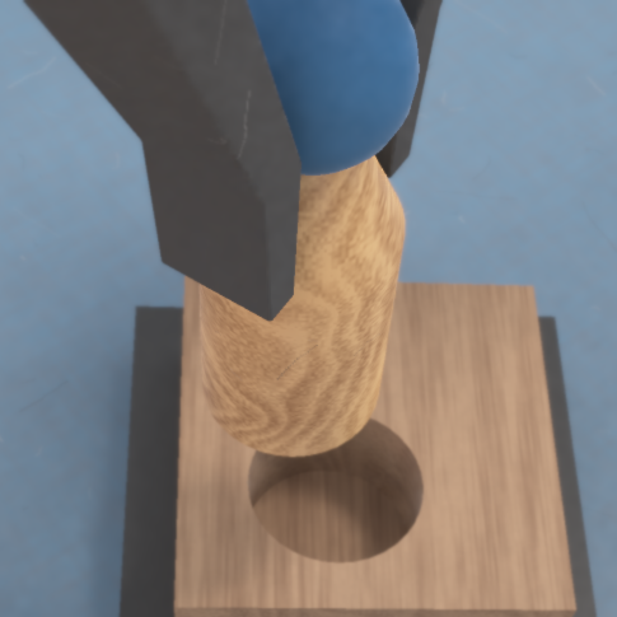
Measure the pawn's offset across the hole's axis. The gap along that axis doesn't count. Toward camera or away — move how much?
3 mm away from the camera.
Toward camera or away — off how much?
3 mm toward the camera.
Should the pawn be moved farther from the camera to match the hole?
Yes
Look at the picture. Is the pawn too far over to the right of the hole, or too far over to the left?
left
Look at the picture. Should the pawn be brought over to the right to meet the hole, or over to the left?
right
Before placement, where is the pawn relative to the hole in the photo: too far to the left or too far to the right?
It's too far to the left.
